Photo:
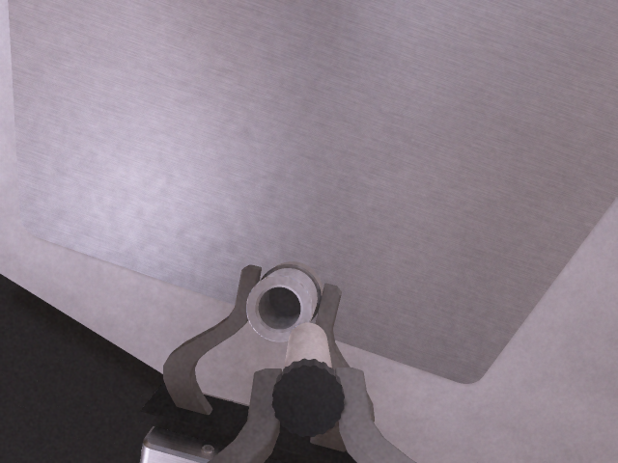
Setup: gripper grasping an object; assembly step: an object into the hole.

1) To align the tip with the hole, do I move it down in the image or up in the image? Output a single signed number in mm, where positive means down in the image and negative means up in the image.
-10.8
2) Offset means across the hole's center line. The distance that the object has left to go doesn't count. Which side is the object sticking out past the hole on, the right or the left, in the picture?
right
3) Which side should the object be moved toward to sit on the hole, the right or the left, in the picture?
left
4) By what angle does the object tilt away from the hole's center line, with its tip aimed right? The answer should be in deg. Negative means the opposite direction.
-5
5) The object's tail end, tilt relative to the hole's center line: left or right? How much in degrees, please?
5° right
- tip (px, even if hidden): x=307, y=341
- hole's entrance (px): x=279, y=308
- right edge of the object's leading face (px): x=325, y=341
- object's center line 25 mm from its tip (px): x=308, y=362
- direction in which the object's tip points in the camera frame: [0.00, -0.02, 1.00]
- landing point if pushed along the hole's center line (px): x=308, y=340
